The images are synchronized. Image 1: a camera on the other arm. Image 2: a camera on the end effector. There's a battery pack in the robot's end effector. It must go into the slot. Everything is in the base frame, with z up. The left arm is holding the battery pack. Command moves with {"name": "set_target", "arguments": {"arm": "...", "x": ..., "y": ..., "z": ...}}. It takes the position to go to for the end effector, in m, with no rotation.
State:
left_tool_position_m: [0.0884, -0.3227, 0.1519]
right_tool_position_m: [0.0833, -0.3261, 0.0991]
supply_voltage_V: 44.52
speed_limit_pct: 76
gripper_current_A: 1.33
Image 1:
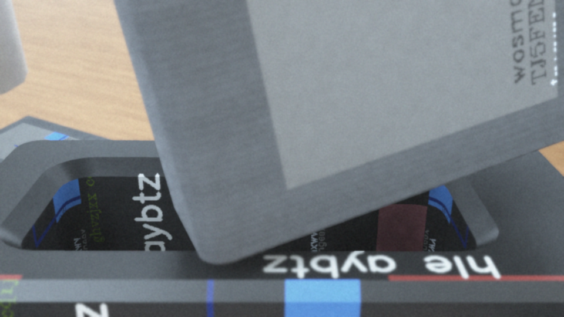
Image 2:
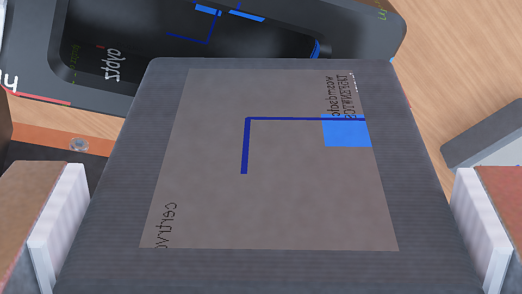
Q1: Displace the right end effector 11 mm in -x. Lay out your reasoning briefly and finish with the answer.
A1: Now at [0.0833, -0.3261, 0.0991]
Move by [-0.0110, 0.0000, 0.0000]
x: 0.0833 - 0.0110 = 0.0723
y: -0.3261 + 0.0000 = -0.3261
z: 0.0991 + 0.0000 = 0.0991
Answer: {"name": "set_target", "arguments": {"arm": "right", "x": 0.0723, "y": -0.3261, "z": 0.0991}}
